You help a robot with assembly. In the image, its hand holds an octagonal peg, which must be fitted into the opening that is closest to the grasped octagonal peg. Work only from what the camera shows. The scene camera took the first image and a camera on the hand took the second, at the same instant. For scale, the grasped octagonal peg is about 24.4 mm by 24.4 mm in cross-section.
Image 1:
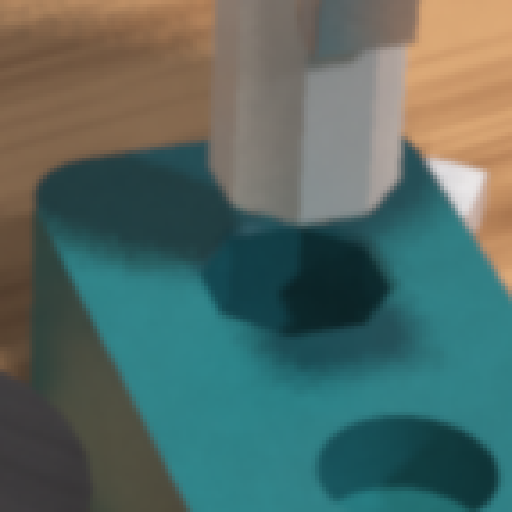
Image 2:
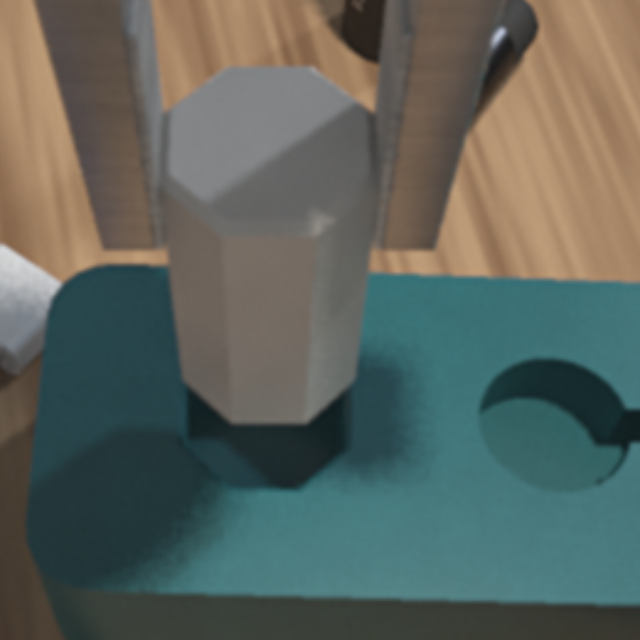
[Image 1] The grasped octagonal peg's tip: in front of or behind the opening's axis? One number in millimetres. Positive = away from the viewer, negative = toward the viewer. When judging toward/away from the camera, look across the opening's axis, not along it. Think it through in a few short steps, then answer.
Image 1: leading end at (303, 180), opening at (295, 275)
Image 2: leading end at (268, 354), opening at (265, 414)
Let g be the gap along the axis, d the offset away from image 1's camera, and s the offset to the right in image 1
s ≈ 0.3 mm
In image 1 it looks 13.3 mm out along the axis: 0.81 g + 0.58 d = 13.3
In image 2 it looks -0.3 mm across the axis (right is positive): -0.95 d + 0.3 s = -0.3
Solving: g = 16.1 mm, d = 0.4 mm
So: 0.4
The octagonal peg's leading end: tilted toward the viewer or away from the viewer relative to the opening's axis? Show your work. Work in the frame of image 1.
If it were straight, the octagonal peg would be seen about 56° from end-on
It's seen about 58° from end-on
Its top leans 58 - 56 = 2° away from the viewer, so its leading end points toward the viewer
So: Toward
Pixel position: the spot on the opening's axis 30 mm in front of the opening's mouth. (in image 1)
(307, 98)
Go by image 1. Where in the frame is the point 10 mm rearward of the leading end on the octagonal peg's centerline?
(306, 118)
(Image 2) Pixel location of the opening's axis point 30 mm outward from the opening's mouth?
(275, 299)
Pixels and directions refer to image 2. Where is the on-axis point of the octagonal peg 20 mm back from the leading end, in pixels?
(268, 267)
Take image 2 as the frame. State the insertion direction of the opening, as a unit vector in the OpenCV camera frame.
[-0.05, 0.39, 0.92]
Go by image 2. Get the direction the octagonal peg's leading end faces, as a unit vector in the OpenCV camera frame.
[0.00, 0.39, 0.92]
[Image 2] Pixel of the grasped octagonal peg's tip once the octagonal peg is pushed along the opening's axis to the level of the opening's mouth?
(264, 412)
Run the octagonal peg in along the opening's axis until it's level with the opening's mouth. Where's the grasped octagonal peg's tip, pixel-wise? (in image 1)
(297, 274)
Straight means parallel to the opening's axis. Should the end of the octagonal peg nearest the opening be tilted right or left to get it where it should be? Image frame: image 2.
left
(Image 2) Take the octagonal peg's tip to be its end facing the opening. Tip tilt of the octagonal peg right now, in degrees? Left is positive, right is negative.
-3°
